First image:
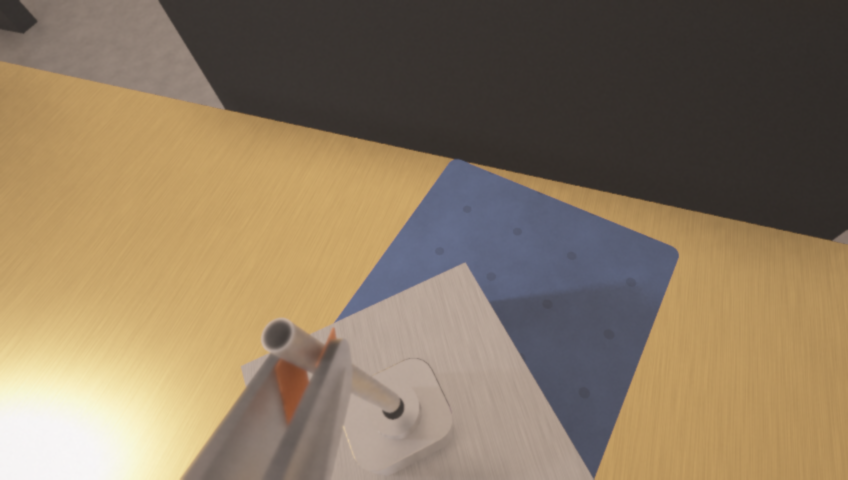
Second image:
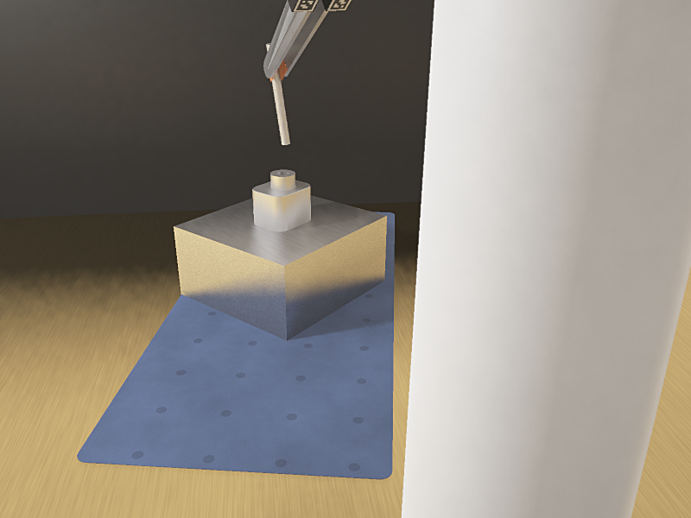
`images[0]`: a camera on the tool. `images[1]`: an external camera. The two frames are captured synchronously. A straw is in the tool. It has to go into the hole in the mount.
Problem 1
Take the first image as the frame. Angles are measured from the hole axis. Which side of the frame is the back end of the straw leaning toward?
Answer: Left

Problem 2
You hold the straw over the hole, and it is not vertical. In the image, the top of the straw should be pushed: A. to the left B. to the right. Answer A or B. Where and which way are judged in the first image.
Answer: B

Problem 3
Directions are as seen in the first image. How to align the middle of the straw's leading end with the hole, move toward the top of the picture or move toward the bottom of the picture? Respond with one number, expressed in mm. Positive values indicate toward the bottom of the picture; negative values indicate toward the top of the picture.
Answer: -3

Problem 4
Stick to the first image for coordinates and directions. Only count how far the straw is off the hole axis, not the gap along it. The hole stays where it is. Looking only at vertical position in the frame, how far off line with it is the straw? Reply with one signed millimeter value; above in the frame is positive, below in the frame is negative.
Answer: -3 mm

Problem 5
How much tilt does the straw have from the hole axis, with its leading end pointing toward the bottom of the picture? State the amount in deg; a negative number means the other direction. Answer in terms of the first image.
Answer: -1

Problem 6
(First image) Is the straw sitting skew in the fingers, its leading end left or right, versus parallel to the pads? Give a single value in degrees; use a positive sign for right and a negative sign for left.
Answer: 8
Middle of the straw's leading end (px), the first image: (390, 401)
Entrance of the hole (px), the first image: (393, 407)
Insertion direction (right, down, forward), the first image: [0.08, 0.50, 0.86]
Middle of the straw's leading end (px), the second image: (286, 143)
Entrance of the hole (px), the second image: (282, 173)
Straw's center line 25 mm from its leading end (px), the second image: (281, 116)
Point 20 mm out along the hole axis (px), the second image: (282, 152)
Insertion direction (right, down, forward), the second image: [-0.01, 0.91, 0.41]
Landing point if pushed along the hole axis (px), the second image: (286, 173)
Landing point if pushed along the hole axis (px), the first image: (399, 414)
